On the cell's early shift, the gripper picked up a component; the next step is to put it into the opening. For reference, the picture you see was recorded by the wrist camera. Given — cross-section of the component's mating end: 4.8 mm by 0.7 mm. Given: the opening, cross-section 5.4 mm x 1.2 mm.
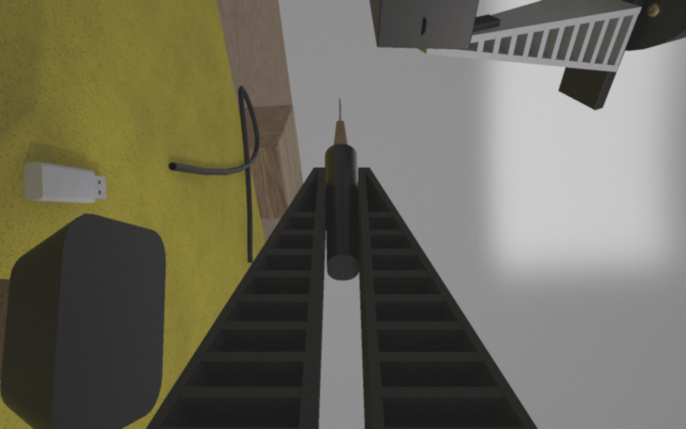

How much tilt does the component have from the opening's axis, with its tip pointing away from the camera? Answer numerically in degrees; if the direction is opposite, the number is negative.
-2.2
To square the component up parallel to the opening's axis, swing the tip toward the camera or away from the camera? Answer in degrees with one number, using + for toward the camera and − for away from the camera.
-2.2
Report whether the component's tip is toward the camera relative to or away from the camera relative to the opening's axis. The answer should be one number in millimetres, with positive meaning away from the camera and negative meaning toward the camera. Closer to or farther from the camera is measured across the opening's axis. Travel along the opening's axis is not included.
+16.8
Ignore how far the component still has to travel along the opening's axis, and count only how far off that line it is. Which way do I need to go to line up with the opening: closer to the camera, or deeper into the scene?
Closer to the camera.
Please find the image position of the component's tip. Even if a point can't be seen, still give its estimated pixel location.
(339, 104)
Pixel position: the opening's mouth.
(423, 26)
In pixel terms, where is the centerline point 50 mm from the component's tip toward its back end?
(341, 204)
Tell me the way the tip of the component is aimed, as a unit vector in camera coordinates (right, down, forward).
[-0.01, -0.67, 0.74]
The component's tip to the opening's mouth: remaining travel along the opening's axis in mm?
6.0 mm
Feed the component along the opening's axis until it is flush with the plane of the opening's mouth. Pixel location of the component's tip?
(339, 96)
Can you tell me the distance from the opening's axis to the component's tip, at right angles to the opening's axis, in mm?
34.2 mm
